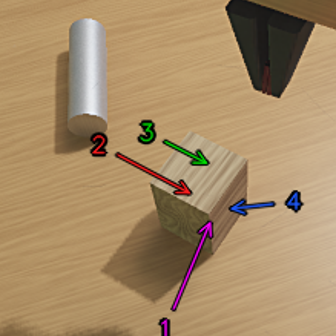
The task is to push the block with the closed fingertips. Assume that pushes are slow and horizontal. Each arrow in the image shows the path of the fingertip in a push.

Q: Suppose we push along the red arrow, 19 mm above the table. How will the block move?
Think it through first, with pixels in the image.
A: The push goes from [117, 154] to [189, 192].
In the image, it goes mostly right.
The center of mass is at [201, 194]. Projected to the push's height, it's at [202, 200].
The push's line passes through the center of mass.
Pushing right, through the center of mass, slides it with almost no turn.
Answer: It slides along with almost no turn.
